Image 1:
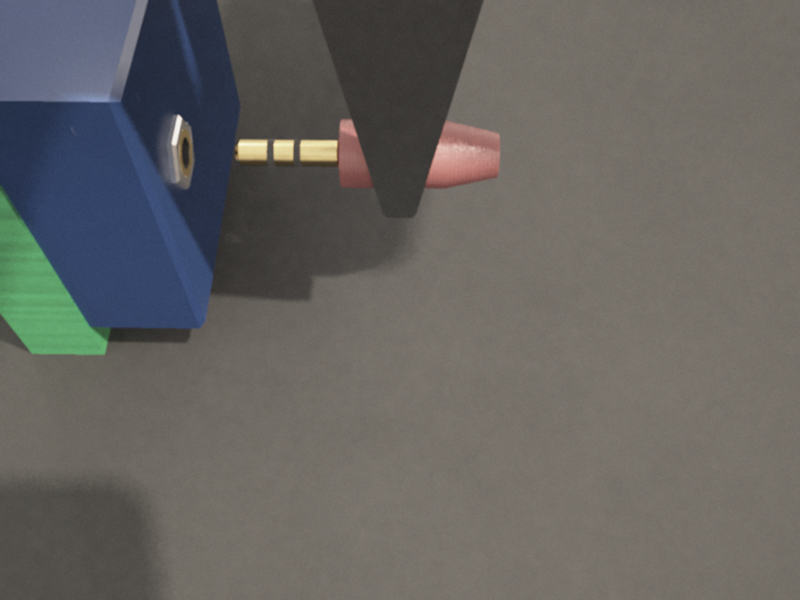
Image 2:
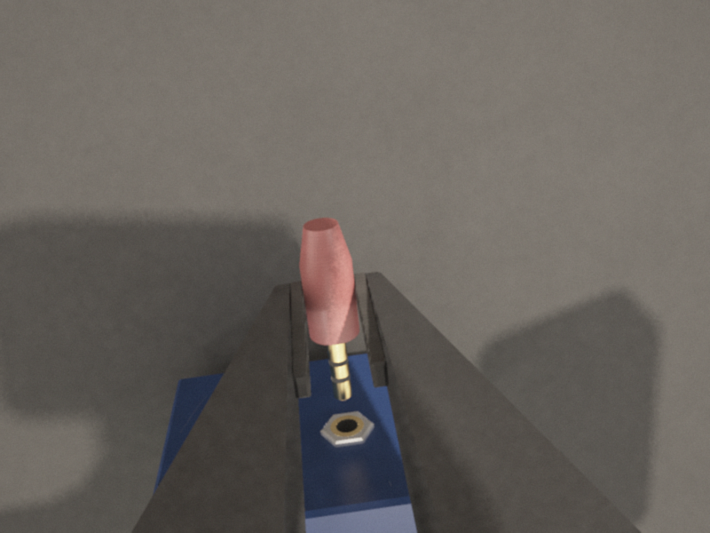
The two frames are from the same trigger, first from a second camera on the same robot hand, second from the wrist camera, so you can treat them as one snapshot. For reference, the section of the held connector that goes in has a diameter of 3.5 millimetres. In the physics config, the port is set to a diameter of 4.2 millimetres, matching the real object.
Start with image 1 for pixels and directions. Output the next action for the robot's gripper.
It's lined up and straight, so guide it straight in.
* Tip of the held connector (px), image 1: (237, 152)
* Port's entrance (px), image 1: (185, 153)
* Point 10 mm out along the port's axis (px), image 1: (260, 153)
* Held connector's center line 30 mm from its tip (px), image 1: (461, 155)
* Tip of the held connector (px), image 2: (343, 396)
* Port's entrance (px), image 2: (347, 425)
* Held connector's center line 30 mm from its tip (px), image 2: (324, 250)
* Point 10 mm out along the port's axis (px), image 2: (341, 382)
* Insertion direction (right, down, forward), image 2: [0.10, 0.90, 0.43]
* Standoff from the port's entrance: 7.0 mm
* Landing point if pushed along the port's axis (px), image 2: (347, 426)
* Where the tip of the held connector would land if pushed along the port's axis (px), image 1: (185, 151)
